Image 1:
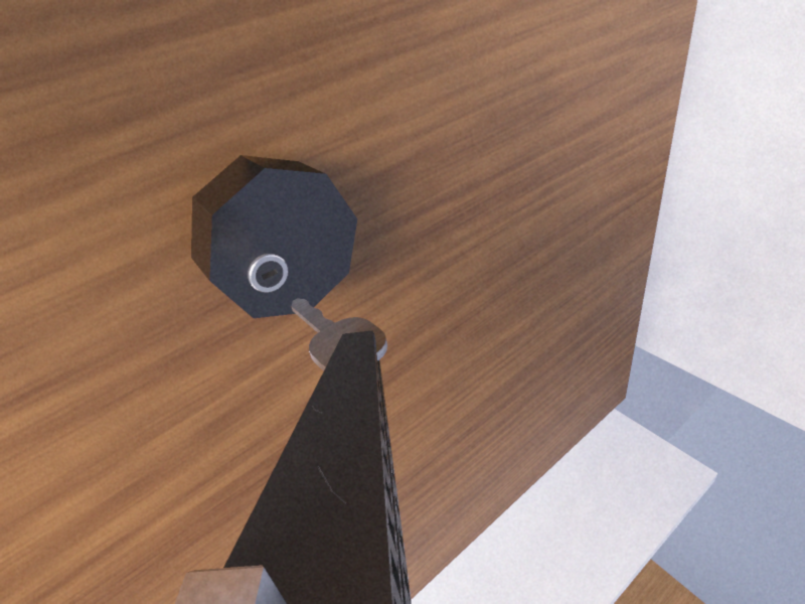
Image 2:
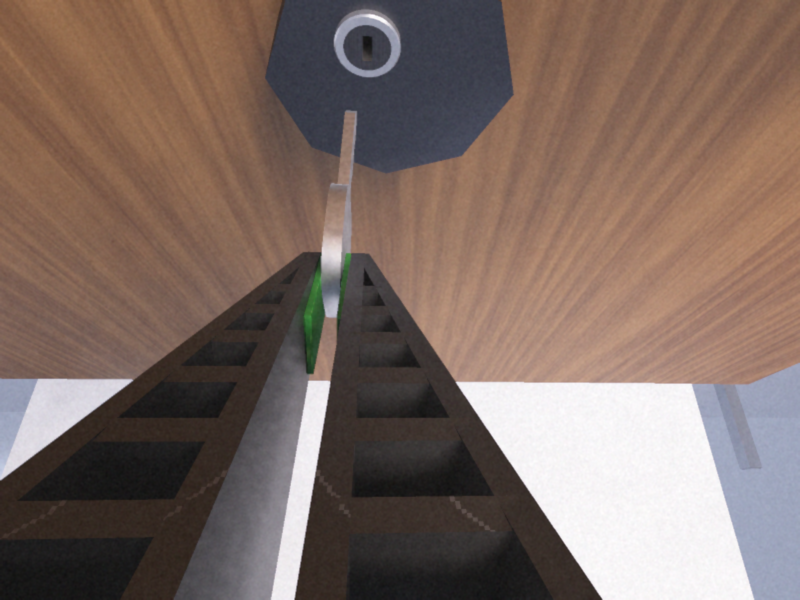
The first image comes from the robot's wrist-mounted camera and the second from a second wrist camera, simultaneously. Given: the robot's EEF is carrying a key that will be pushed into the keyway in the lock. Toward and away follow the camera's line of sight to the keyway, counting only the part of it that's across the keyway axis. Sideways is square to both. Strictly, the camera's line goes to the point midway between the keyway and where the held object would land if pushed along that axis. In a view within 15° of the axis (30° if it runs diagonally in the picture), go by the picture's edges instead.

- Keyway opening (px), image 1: [269, 274]
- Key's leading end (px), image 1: [295, 301]
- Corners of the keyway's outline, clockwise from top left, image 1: [261, 275], [276, 268], [277, 273], [263, 280]
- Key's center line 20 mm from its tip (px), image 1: [321, 323]
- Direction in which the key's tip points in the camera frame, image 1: [-0.63, -0.40, 0.66]
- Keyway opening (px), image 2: [367, 48]
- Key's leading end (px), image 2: [351, 114]
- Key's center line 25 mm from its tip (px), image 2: [343, 199]
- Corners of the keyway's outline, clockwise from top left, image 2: [362, 35], [372, 36], [372, 61], [362, 60]
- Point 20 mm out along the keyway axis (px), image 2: [364, 101]
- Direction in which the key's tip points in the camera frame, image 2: [0.03, -0.91, 0.41]
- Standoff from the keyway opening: 24.3 mm
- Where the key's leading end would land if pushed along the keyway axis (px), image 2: [356, 49]
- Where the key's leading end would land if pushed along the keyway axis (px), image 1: [272, 279]

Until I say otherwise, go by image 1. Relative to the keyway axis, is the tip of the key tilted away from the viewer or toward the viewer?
Toward

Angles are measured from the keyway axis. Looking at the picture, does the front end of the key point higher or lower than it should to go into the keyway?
lower

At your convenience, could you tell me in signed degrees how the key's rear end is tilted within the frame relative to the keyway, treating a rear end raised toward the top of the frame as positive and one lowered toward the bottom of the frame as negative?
+2°

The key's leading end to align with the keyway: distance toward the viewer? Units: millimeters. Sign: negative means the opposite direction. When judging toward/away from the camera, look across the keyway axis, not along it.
2.7

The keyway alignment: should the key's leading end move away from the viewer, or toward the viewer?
Toward

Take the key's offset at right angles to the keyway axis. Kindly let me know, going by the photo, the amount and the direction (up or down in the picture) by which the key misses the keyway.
Down, 0.9 mm

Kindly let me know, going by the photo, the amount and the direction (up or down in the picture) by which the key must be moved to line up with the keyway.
Up, 0.9 mm

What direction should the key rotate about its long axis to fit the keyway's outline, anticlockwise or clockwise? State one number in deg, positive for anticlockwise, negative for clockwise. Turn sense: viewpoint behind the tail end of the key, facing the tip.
0

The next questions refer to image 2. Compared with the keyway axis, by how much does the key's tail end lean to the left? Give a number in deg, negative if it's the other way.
1
